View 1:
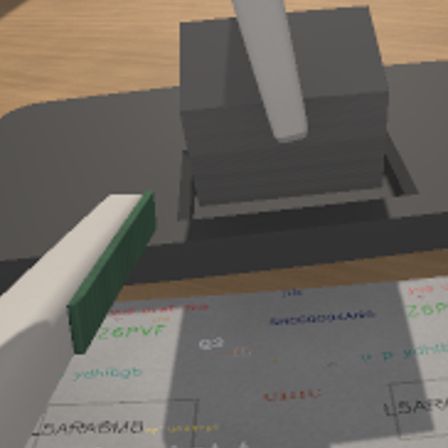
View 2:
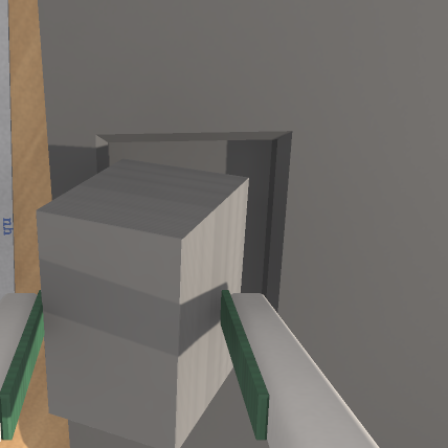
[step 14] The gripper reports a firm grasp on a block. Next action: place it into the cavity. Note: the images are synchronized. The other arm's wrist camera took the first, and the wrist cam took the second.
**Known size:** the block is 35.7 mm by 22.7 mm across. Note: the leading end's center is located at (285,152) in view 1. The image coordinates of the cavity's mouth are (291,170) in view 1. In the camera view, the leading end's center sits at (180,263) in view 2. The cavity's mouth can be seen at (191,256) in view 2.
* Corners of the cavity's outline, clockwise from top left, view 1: (191,153), (379,133), (407,190), (187,215)
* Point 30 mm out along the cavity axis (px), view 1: (279,30)
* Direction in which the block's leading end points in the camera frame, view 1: [-0.02, 0.62, 0.78]
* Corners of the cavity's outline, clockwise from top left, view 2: (107,145), (279,142), (264,352), (114,355)
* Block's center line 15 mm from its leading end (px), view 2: (144,300)
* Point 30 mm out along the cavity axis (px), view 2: (206,343)
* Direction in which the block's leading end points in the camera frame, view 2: [0.44, -0.40, 0.80]
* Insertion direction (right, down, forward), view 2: [0.00, -0.44, 0.90]
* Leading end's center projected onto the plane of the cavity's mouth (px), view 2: (179,251)
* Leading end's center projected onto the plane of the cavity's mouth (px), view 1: (287,175)
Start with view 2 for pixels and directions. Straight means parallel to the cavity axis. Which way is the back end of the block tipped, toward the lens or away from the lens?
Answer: Toward the lens
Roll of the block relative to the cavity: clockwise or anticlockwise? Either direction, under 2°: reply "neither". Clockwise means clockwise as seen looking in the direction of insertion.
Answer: neither
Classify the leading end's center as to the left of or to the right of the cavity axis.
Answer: Left
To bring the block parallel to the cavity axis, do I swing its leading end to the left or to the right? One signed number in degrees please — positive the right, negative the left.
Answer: -26.1
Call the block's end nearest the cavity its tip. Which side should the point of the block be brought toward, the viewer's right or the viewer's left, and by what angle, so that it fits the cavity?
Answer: The viewer's left, 26.1°
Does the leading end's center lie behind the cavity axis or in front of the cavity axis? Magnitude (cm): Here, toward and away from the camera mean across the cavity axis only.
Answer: 0.13 cm in front
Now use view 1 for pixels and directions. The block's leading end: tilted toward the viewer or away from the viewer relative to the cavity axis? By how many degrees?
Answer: 26.5° away
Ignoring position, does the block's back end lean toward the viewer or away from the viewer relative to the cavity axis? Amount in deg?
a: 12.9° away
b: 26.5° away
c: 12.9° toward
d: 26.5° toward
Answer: d
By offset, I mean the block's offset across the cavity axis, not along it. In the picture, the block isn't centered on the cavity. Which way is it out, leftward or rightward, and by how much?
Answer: Leftward, 0.9 mm
